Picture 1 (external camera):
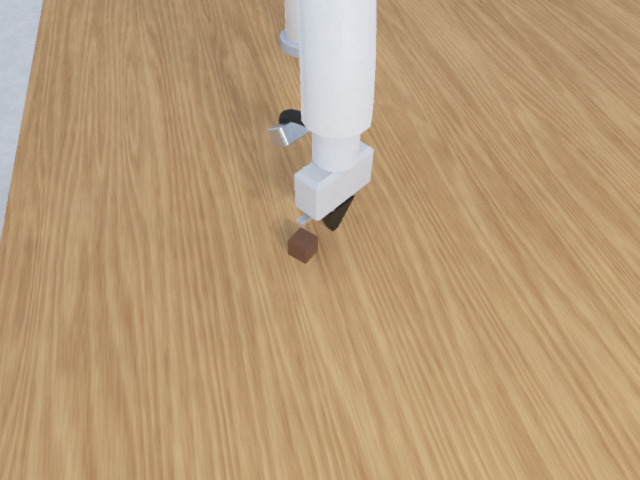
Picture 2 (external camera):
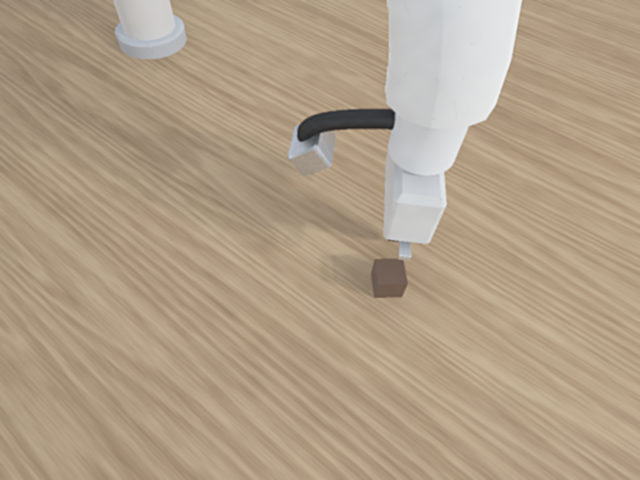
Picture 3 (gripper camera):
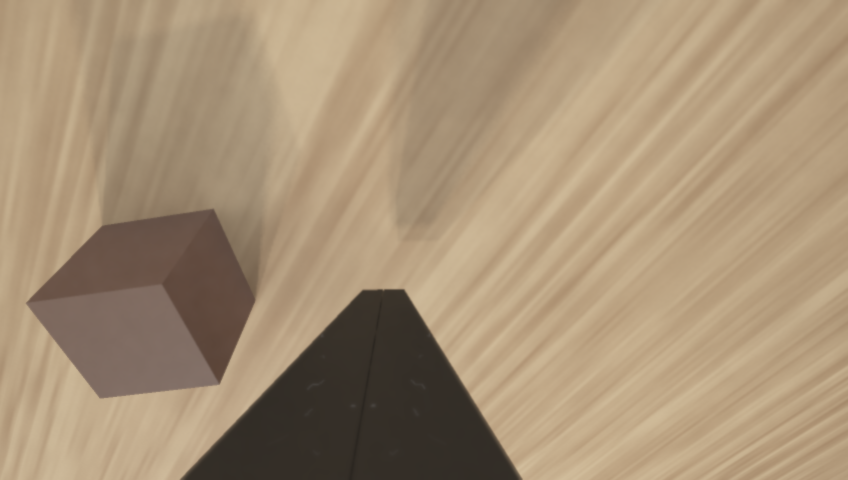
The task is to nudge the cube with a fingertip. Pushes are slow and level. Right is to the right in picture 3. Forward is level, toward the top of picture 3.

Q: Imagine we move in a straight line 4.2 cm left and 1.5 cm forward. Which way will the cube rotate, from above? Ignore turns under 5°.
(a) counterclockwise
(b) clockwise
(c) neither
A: a
